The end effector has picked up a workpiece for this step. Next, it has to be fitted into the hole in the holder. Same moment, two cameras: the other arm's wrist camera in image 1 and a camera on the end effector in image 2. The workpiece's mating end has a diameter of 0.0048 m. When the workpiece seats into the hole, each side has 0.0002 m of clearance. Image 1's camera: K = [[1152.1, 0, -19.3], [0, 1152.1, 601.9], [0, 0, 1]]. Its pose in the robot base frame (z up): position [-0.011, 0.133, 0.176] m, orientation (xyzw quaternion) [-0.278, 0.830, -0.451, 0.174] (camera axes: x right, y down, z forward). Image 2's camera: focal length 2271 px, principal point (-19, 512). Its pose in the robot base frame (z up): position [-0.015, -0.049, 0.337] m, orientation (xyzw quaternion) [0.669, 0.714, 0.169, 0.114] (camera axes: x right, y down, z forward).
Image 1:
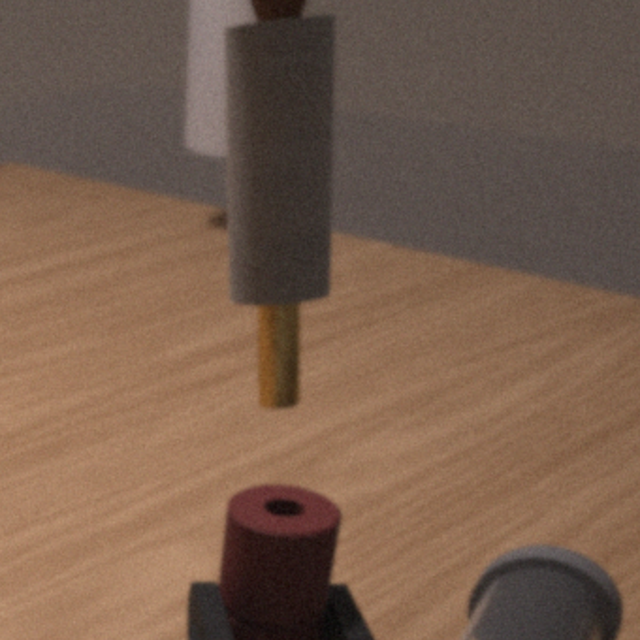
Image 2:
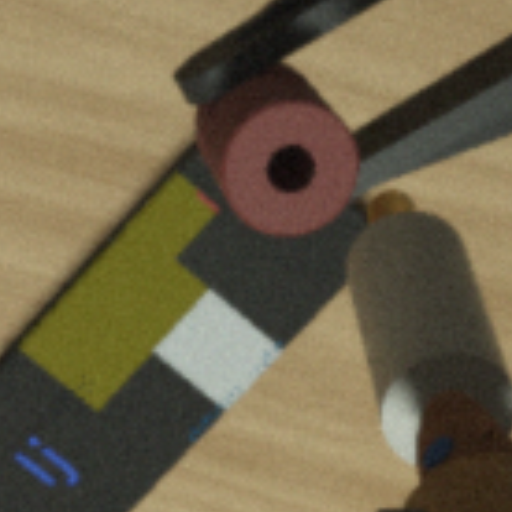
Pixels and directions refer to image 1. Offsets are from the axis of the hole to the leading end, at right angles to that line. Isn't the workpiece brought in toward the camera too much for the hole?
Yes
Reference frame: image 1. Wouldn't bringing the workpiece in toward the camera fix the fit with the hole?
No
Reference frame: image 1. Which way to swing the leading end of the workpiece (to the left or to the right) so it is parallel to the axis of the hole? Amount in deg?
7° left
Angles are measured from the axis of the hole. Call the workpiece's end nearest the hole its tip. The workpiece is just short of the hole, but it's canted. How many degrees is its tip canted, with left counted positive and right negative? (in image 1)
-7°
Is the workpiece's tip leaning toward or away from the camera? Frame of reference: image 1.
It's leaning toward the camera.
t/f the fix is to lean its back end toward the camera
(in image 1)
true
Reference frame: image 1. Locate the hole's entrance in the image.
(284, 507)
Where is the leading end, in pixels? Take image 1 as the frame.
(279, 404)
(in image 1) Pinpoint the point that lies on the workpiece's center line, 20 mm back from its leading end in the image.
(279, 231)
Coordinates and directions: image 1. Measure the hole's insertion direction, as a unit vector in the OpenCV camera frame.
[0.01, 0.85, 0.53]
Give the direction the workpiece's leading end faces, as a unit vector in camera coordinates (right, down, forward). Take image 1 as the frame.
[0.10, 0.92, 0.39]
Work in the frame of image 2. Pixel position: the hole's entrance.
(291, 169)
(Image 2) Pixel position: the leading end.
(390, 211)
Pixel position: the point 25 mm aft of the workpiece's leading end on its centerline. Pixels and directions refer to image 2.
(424, 324)
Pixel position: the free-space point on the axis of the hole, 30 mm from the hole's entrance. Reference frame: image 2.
(345, 246)
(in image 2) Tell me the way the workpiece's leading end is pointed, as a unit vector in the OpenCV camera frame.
[0.03, -0.52, 0.85]
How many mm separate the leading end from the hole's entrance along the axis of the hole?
17.0 mm
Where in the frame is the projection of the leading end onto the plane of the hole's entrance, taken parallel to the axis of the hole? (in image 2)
(356, 170)
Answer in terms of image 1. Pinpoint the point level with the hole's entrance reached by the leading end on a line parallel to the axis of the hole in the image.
(262, 528)
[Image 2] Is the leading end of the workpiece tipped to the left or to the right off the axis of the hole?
Right
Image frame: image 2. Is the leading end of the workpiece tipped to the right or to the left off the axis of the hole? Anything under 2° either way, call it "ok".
Right
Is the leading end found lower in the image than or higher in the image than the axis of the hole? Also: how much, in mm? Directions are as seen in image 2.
0.2 mm lower
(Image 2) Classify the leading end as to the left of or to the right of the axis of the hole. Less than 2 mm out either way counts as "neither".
Right
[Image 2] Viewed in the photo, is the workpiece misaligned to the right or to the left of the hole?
Right
